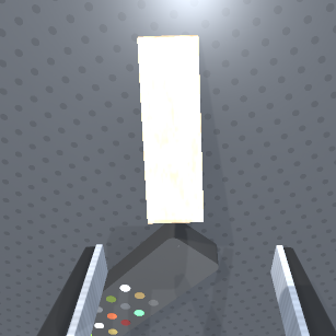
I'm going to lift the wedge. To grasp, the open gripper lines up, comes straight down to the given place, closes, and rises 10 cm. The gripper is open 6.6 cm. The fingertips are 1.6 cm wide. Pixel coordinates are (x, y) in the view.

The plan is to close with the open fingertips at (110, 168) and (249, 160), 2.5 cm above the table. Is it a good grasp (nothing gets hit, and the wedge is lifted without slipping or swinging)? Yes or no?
Yes
